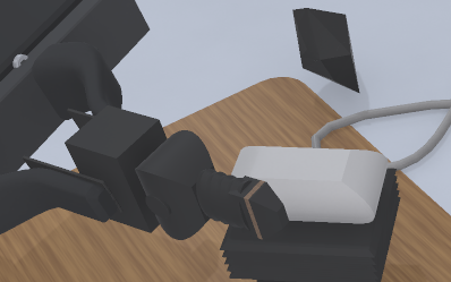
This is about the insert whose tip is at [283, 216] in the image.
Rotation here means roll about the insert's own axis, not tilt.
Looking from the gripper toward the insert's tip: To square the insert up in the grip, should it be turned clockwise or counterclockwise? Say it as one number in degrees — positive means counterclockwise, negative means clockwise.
-7
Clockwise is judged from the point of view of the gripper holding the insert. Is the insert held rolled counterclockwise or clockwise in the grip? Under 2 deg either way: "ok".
counterclockwise
